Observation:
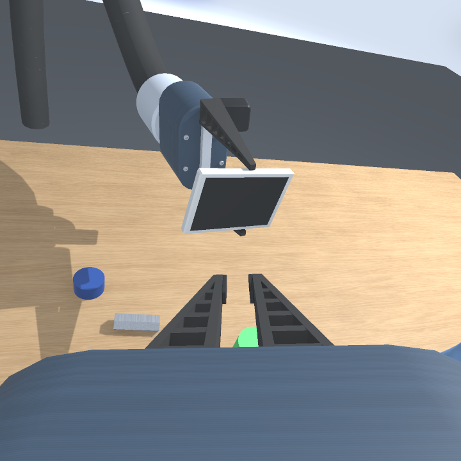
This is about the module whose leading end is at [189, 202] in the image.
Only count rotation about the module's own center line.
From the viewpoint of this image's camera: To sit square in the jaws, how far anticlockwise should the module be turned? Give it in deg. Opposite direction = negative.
5.0

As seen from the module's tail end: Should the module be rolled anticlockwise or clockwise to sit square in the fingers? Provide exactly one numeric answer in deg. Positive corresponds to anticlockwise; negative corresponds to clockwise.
-5.0

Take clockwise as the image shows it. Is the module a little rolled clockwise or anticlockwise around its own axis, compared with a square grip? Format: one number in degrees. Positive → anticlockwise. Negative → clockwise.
-5.0

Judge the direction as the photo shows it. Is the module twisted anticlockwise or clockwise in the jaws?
Clockwise
